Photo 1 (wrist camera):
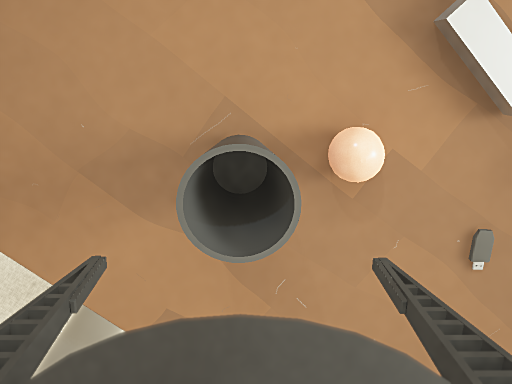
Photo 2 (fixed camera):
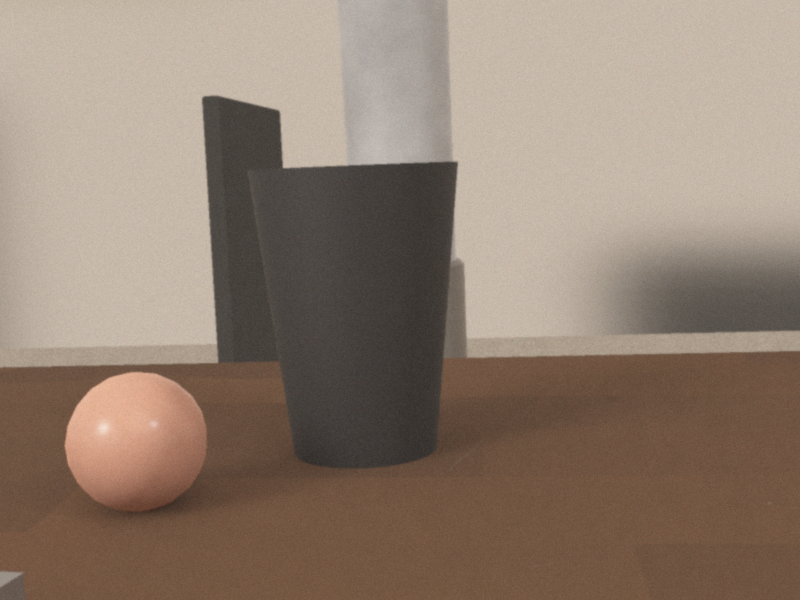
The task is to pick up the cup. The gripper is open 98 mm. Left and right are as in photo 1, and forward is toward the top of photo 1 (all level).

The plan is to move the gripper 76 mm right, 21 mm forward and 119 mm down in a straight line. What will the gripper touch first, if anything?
The cup
